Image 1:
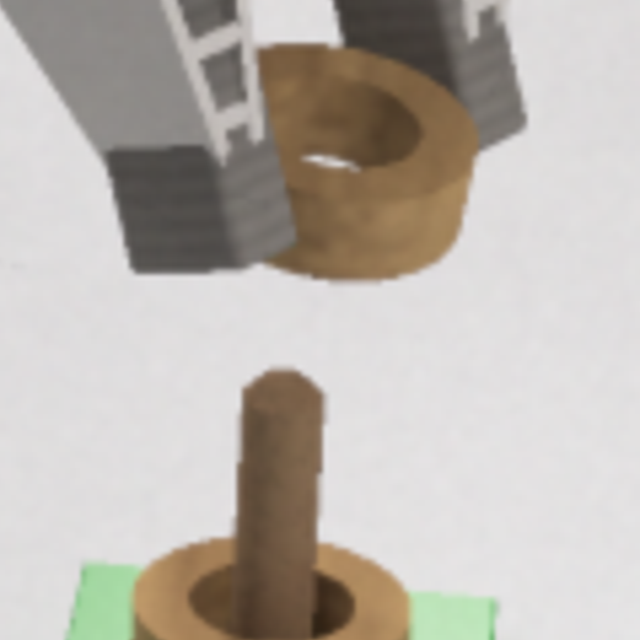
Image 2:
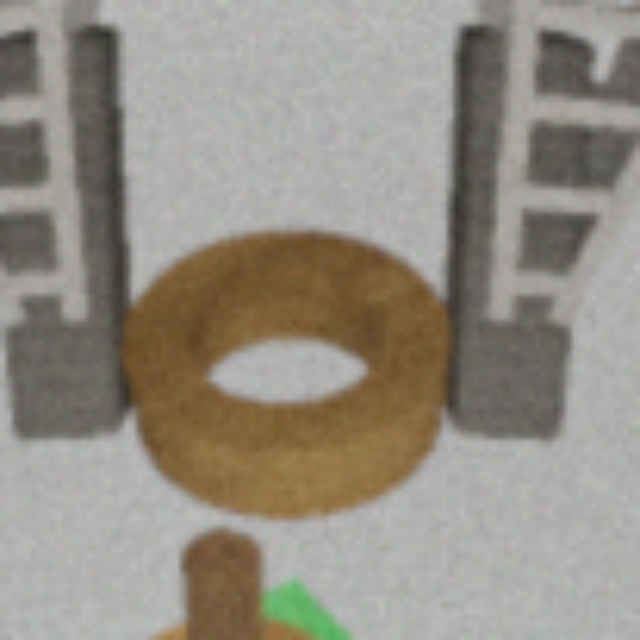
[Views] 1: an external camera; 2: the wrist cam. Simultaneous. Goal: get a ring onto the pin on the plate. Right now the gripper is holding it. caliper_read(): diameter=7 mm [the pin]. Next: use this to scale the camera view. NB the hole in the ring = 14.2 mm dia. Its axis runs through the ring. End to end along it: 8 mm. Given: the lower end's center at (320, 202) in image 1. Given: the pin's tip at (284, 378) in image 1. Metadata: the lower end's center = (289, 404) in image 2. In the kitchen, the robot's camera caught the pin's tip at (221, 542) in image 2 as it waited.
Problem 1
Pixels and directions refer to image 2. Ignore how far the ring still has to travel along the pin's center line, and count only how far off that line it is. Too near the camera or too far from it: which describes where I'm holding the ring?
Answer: Too far from it.
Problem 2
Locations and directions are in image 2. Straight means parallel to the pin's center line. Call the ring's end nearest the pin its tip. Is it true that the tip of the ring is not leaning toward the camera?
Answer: Yes
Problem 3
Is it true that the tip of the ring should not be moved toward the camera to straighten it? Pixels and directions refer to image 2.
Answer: No
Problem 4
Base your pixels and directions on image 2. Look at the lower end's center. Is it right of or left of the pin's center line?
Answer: Right
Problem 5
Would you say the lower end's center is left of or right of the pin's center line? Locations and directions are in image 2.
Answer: Right
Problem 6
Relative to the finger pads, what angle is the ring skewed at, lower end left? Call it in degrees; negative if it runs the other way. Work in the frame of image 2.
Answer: -2
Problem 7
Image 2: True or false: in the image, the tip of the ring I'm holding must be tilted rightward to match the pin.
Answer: False
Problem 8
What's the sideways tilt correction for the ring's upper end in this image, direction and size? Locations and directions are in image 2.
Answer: Right, 2°
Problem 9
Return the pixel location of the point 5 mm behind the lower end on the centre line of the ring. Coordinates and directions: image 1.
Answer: (330, 152)
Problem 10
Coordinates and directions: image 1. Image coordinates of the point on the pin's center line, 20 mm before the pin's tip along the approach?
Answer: (296, 159)
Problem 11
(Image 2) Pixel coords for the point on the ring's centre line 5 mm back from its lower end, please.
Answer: (287, 360)
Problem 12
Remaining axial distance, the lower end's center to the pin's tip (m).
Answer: 0.0137 m
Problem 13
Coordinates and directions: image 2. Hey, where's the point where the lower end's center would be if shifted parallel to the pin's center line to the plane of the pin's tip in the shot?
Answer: (289, 530)
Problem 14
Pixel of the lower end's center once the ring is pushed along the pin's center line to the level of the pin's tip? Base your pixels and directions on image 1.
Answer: (311, 350)
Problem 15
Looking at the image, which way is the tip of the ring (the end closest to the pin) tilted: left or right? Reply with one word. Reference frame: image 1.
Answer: left
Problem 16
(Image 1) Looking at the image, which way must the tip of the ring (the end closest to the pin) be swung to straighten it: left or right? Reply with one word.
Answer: right
